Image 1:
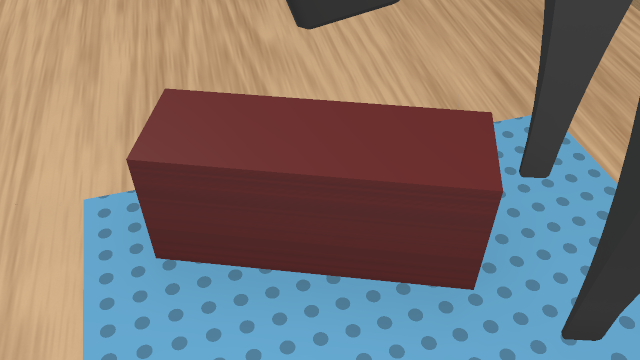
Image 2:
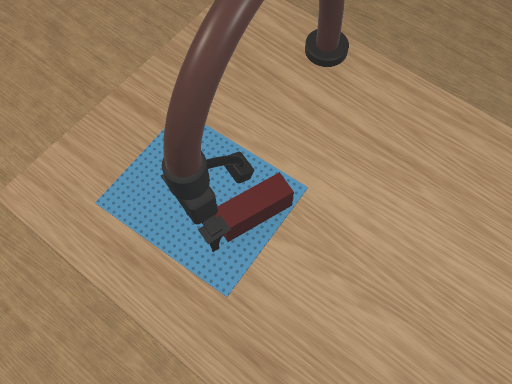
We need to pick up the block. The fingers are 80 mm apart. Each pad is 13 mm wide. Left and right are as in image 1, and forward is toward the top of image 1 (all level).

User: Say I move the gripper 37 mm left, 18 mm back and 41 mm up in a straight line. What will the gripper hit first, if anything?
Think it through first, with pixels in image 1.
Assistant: Path of the gripper's tip: (553, 247) to (490, 208)
Height above the table: 18 mm to 59 mm
After 33 mm, a finger hits the block at (492, 117).
Answer: The block
